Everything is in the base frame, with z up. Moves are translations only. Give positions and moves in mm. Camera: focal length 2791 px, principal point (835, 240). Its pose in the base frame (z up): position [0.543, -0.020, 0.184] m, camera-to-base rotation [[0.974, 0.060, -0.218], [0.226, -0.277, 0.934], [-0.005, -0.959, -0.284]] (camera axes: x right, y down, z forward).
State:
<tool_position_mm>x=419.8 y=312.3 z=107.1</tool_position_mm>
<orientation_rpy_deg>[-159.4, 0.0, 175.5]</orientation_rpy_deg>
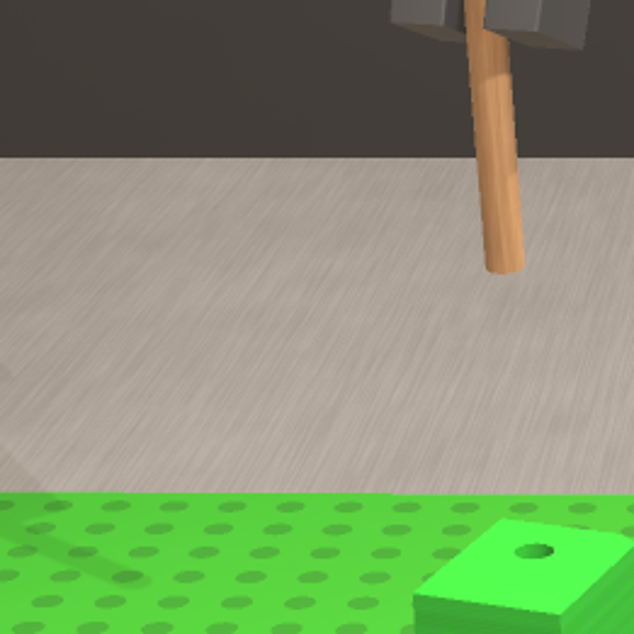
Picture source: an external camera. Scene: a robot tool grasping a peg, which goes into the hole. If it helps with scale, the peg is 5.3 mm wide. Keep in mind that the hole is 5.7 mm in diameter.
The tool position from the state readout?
x=419.8 y=312.3 z=107.1
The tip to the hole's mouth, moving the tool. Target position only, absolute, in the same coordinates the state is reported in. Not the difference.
x=420.8 y=316.6 z=64.5
